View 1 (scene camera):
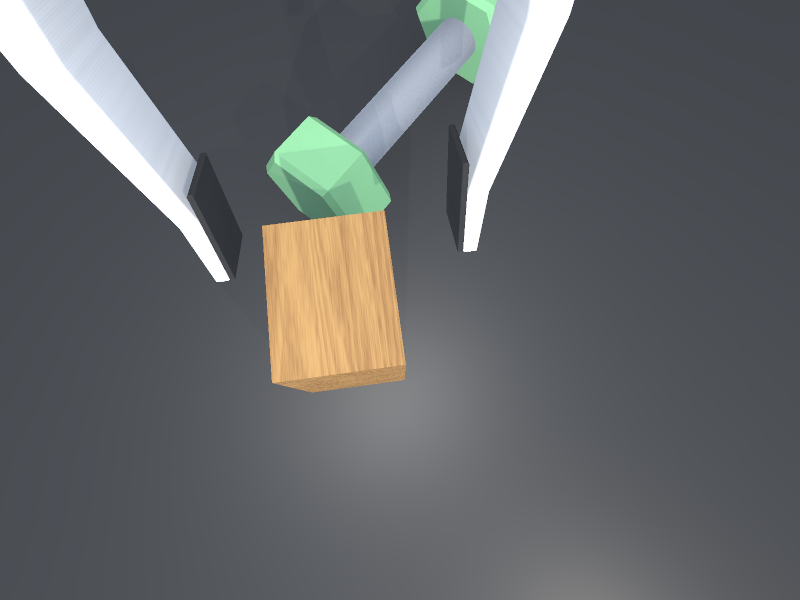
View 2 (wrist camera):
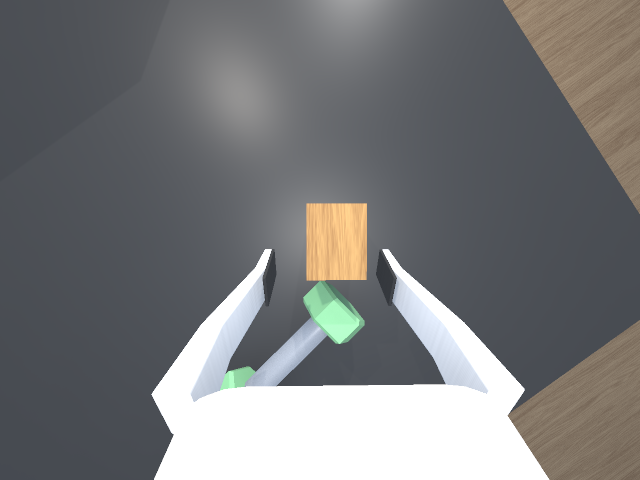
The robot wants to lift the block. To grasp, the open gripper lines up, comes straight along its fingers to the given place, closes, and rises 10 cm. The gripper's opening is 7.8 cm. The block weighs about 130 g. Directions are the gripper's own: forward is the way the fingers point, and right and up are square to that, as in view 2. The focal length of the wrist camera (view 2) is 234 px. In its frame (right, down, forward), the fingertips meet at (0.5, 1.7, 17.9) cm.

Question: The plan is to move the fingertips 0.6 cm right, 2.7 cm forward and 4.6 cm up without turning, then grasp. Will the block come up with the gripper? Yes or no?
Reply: No

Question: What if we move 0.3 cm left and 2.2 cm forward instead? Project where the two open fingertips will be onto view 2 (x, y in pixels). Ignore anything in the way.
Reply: (275, 247) and (367, 248)

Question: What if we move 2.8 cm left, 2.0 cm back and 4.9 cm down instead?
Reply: (240, 328) and (340, 328)

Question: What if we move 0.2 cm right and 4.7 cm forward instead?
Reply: (285, 235) and (368, 235)

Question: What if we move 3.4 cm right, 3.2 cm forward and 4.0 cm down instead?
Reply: (319, 279) and (399, 279)

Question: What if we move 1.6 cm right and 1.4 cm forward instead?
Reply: (297, 252) and (392, 253)

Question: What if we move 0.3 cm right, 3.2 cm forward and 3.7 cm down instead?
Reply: (286, 276) and (367, 276)

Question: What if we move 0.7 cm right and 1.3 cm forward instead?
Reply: (286, 253) and (382, 253)

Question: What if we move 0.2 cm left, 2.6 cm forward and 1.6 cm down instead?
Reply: (278, 261) and (365, 261)
